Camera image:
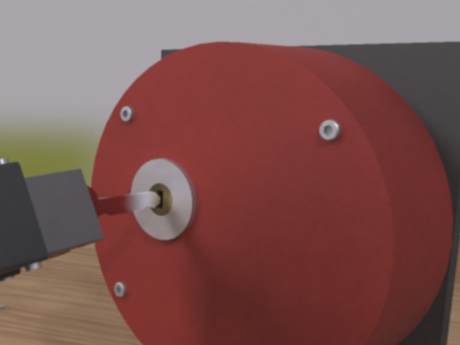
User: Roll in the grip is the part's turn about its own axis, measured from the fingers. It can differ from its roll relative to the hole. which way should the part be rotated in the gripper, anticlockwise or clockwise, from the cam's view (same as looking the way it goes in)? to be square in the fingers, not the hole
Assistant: anticlockwise
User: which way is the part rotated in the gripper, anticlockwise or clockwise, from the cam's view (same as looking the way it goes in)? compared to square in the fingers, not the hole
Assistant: clockwise
